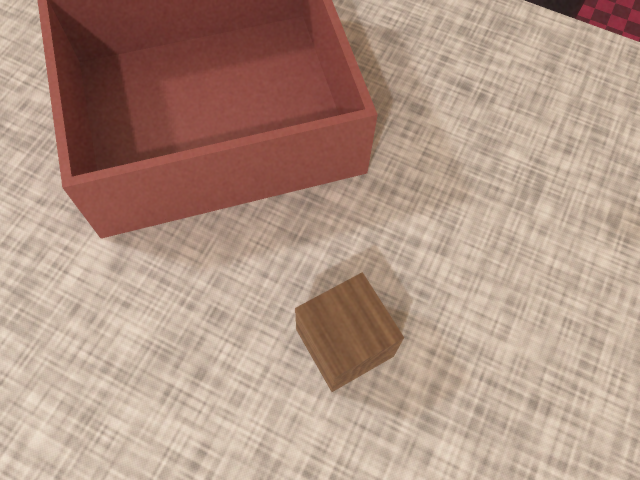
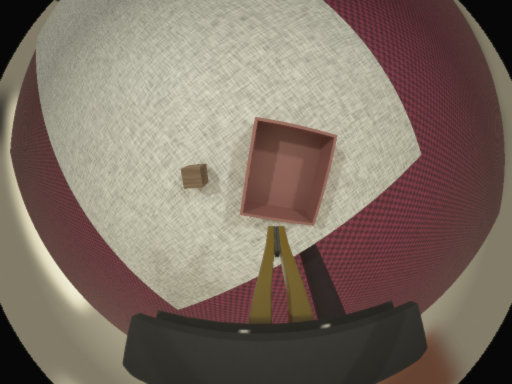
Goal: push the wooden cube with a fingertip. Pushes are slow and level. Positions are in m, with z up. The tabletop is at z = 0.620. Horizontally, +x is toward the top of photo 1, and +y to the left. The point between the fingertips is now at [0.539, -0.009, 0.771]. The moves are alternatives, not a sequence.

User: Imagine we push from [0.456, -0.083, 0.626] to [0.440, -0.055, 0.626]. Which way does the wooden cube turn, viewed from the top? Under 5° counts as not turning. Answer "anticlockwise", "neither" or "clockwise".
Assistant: neither

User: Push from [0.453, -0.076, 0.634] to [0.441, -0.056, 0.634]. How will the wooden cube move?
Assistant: It slides along with almost no turn.

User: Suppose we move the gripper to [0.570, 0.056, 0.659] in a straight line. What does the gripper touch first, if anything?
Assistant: Nothing

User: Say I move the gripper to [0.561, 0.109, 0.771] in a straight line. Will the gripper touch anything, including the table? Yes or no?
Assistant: No

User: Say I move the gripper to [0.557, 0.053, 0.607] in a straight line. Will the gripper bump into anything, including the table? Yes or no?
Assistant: Yes

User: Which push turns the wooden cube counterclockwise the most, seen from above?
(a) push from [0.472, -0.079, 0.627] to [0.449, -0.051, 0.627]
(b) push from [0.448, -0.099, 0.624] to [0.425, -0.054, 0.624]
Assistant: (a)
